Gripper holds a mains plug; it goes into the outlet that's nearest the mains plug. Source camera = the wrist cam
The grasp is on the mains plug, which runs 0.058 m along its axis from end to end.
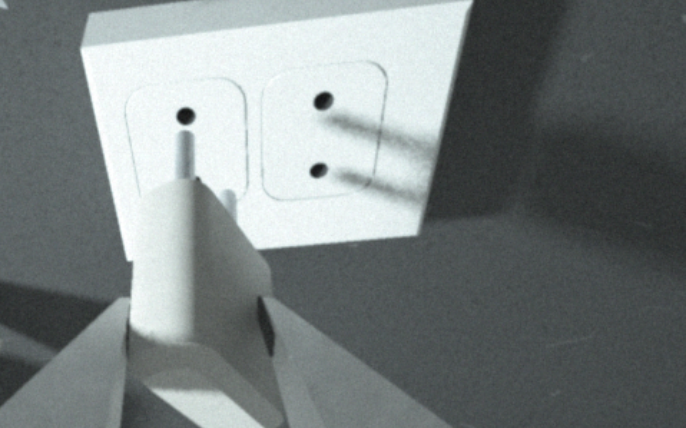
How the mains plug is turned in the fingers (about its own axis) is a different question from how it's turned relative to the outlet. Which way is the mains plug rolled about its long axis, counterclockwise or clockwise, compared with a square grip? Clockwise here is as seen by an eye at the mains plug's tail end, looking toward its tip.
counterclockwise
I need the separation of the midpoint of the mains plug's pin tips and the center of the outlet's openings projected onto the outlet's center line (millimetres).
21 mm
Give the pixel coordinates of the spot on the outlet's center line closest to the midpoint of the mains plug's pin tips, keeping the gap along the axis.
(191, 200)
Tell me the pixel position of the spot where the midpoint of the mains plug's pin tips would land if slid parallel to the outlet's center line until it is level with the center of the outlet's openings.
(203, 118)
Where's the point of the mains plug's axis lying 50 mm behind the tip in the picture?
(210, 367)
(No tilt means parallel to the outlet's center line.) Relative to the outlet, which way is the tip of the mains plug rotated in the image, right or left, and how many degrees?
Right, 2 degrees
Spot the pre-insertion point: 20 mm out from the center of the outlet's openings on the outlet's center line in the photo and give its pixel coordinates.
(191, 197)
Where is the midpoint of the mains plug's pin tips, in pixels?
(206, 167)
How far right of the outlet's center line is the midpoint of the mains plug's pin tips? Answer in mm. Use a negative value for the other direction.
4
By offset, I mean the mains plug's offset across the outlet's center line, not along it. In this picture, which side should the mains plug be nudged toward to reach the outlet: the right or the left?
It should be nudged toward the left.
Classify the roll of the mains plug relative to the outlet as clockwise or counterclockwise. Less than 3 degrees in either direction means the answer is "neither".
counterclockwise
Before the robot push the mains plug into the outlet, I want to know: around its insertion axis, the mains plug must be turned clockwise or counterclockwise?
Clockwise
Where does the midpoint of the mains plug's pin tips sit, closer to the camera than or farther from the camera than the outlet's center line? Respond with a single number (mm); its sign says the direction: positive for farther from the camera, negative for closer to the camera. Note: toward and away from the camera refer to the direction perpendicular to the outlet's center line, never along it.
-9
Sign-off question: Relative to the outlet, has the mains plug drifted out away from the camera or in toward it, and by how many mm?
In toward the camera, 9 mm
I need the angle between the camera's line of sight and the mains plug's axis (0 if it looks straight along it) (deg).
42 degrees
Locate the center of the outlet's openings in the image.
(189, 151)
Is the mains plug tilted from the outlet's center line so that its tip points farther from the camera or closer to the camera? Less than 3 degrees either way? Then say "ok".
closer
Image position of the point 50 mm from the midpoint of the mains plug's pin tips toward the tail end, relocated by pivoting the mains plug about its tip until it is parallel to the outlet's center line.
(219, 337)
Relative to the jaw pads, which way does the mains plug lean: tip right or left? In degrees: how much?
right, 1 degree
